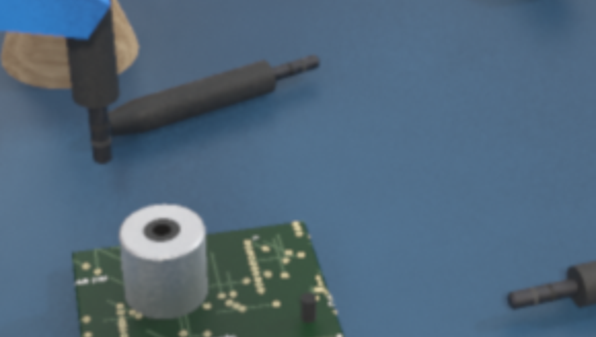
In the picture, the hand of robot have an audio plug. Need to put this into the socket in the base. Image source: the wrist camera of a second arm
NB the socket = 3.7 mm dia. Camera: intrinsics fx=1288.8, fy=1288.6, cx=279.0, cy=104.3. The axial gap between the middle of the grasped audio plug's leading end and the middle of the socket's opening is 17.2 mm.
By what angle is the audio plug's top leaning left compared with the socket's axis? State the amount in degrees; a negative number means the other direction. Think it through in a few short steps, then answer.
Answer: Bottom at (103, 160)
20 mm back along its center line: (93, 65)
If it were straight, that would be at (93, 65)
The difference has a component of 0.0 px right
At about 5.95 px/mm, that's 0.0 / 5.95 = 0.0 mm
Its top leans asin(0.0 / 20) = 0° that way
Final answer: 0
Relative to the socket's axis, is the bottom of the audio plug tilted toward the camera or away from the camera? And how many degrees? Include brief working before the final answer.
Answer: Bottom at (103, 160)
20 mm back along its center line: (93, 65)
If it were straight, that would be at (93, 65)
The difference has a component of 0.0 px toward the camera
At about 3.1 px/mm, that's 0.0 / 3.1 = 0.0 mm
Its top leans asin(0.0 / 20) = 0° that way
Final answer: 0 deg
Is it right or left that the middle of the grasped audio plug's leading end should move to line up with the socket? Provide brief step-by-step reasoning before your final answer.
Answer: Bottom at (103, 160), socket at (161, 230)
Gap along the axis ≈ 17.2 mm
Pushed straight in, it lands at (110, 234)
Its miss has a component of 51.4 px left
Scale that way ≈ 5.41 px/mm
Offset = 51.4 / 5.41 = 9.5 mm
Final answer: right
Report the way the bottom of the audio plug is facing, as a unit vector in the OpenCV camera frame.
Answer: [0.01, 0.83, 0.56]
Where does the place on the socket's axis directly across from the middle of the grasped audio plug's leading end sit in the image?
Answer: (156, 155)
